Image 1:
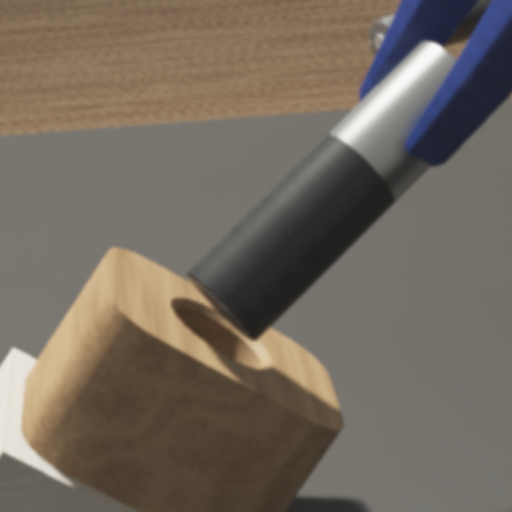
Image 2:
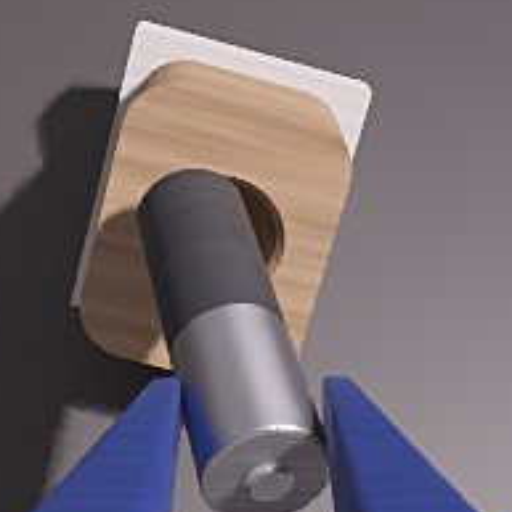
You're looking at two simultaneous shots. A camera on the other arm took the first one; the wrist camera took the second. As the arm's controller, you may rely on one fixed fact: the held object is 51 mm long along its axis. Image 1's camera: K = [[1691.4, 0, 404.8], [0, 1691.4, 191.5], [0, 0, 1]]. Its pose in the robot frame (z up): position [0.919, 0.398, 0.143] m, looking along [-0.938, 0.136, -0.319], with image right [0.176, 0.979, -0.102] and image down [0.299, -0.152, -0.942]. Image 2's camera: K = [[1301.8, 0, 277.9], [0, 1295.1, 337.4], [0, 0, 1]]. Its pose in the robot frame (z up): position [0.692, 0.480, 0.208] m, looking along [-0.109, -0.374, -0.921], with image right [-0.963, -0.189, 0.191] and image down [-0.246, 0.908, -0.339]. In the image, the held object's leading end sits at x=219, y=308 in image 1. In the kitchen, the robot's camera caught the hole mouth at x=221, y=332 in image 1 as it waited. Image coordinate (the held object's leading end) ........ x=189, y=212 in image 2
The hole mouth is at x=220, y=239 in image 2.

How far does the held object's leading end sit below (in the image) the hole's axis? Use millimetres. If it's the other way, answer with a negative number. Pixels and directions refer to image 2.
-4.9

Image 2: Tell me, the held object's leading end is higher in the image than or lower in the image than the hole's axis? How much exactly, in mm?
4.9 mm higher

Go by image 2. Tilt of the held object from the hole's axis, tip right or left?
left

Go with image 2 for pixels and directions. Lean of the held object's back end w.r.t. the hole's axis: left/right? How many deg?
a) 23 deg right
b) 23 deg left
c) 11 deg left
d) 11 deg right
d

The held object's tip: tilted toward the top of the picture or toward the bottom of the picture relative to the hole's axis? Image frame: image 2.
up

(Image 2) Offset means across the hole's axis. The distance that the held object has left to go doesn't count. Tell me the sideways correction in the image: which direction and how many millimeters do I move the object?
Right, 3.8 mm
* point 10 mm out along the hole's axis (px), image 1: x=258, y=278
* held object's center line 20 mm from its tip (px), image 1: x=316, y=212
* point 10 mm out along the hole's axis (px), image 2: x=218, y=258
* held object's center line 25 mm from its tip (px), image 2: x=224, y=329
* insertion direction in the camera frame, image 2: [-0.02, -0.33, 0.94]
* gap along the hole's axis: 4.5 mm
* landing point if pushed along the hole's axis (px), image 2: x=191, y=204
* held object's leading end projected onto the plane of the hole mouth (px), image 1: x=203, y=333
